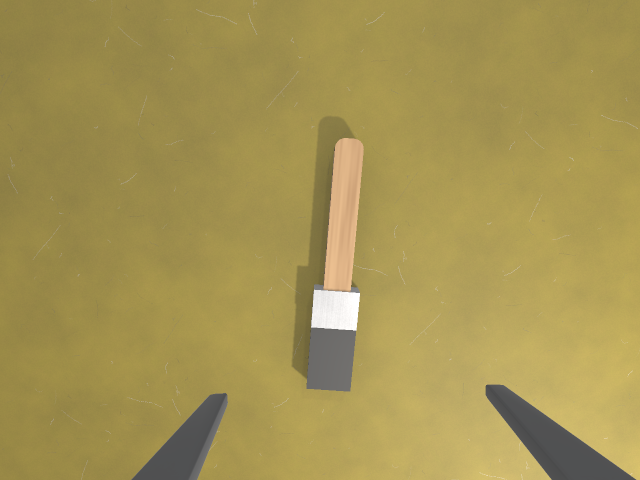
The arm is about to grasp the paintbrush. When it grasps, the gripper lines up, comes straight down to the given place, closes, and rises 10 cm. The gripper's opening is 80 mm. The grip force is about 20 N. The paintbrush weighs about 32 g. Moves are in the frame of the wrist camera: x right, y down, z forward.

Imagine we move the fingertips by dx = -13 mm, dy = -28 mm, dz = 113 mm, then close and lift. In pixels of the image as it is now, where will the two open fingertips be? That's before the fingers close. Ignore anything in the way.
(253, 274) and (381, 270)

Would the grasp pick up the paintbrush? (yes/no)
no

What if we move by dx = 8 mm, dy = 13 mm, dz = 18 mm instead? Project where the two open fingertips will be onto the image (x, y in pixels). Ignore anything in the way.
(262, 412) and (485, 405)
